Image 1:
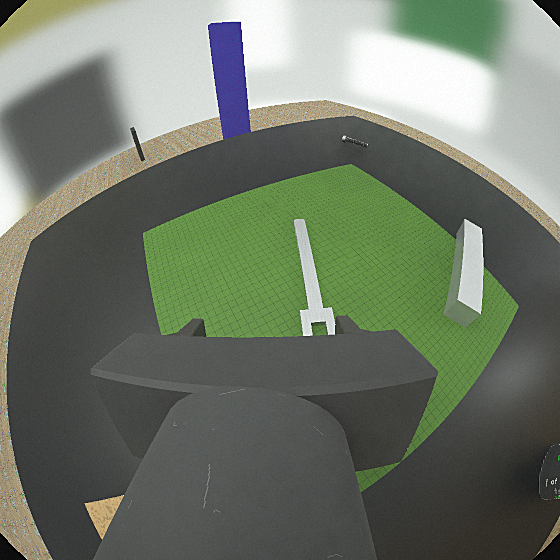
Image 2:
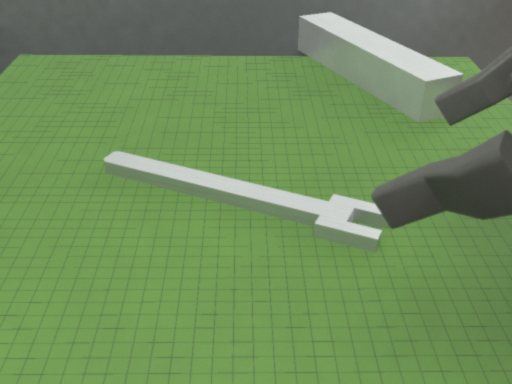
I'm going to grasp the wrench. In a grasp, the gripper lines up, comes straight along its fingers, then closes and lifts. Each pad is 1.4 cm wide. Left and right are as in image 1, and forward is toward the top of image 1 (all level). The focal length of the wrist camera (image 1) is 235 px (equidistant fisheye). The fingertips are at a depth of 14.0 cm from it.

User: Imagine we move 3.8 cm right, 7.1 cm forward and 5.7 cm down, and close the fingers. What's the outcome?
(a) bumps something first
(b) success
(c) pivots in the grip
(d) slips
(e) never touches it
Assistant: e
